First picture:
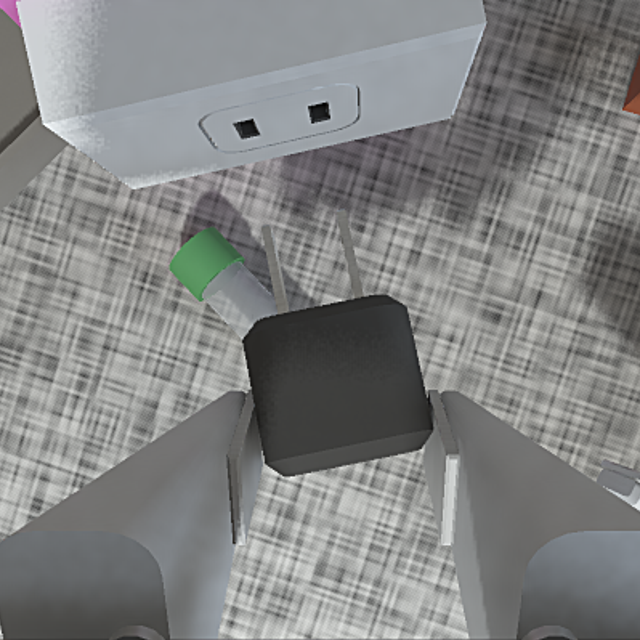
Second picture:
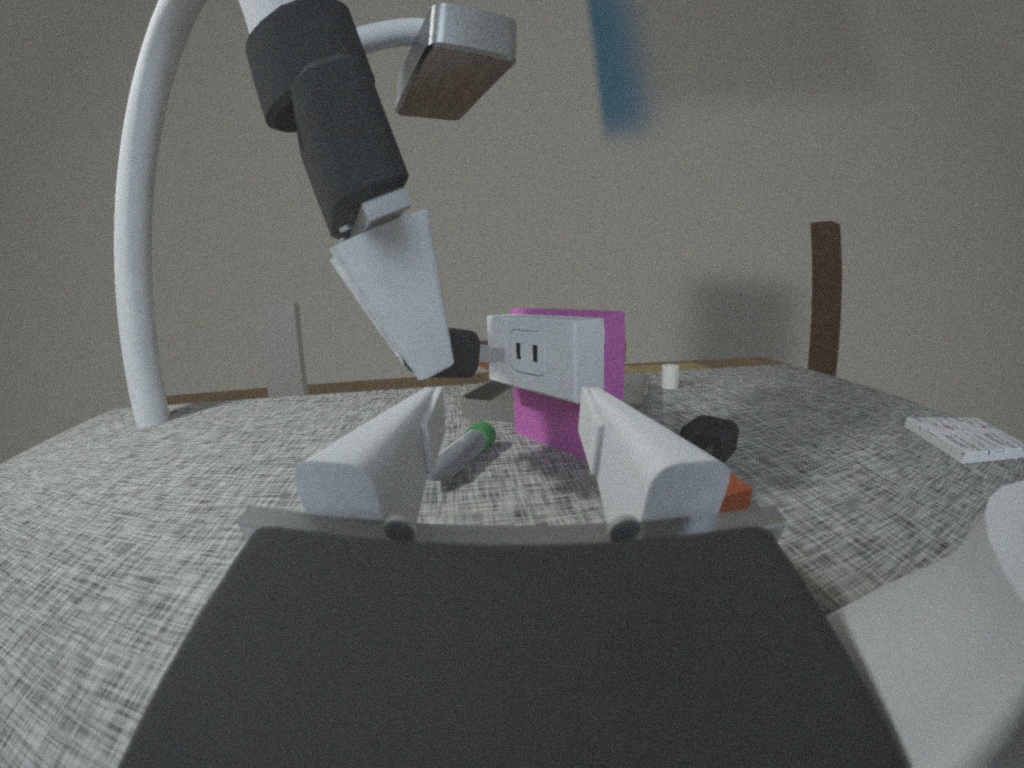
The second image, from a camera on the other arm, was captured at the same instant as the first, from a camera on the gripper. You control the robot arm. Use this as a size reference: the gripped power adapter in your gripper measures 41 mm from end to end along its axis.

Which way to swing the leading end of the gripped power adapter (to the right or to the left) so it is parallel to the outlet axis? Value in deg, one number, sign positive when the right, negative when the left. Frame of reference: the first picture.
0
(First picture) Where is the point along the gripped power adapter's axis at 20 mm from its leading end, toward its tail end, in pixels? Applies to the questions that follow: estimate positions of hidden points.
x=327, y=337
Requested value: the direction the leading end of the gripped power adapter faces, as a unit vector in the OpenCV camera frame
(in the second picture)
[0.78, -0.01, 0.62]
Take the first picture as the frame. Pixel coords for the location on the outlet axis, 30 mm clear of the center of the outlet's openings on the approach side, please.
x=319, y=293
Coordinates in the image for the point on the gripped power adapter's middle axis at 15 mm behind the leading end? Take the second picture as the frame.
x=468, y=352
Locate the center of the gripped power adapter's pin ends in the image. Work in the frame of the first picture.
x=304, y=223
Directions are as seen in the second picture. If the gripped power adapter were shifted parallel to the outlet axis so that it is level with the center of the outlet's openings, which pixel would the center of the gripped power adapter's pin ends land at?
x=526, y=349
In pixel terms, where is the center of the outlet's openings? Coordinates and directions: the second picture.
x=526, y=352
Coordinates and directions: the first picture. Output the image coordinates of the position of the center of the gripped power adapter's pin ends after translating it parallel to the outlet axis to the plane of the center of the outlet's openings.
x=282, y=117
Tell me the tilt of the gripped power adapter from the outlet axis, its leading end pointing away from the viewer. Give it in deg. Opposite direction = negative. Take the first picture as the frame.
+9
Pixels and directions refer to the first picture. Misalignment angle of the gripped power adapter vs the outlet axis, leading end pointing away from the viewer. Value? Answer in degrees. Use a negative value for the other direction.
+9
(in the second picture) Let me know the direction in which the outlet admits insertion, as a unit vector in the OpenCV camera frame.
[0.79, -0.17, 0.59]
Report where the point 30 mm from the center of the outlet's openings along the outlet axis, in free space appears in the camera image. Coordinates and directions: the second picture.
x=474, y=360
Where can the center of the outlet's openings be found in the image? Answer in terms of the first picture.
x=283, y=121
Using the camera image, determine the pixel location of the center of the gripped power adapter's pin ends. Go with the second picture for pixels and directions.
x=496, y=353
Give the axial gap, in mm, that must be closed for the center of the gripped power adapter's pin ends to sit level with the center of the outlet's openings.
18 mm
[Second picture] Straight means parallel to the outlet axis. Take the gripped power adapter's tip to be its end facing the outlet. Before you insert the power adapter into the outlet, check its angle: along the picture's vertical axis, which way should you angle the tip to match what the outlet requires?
Up
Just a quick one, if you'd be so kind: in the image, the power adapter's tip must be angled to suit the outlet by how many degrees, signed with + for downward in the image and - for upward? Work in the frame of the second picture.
-9°
